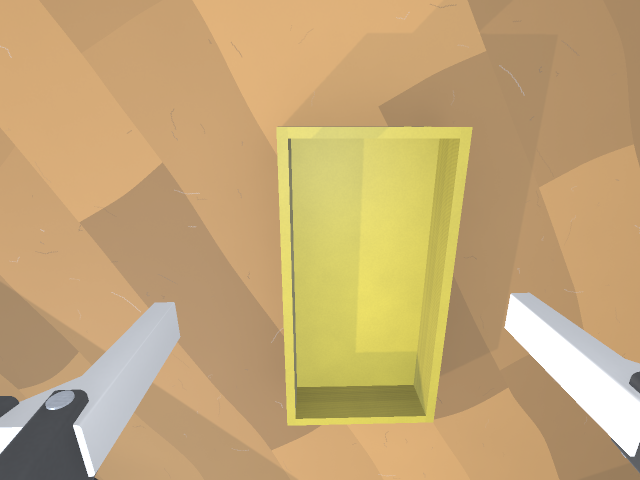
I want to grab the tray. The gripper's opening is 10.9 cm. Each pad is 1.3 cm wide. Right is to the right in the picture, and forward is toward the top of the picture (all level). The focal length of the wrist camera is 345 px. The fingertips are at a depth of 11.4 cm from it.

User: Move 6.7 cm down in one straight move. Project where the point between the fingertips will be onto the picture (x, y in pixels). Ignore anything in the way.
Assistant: (331, 247)

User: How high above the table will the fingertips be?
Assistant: -1.4 cm

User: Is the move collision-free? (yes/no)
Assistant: no

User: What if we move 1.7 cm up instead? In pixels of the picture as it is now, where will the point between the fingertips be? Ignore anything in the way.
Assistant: (349, 346)

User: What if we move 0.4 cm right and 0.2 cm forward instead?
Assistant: (355, 309)
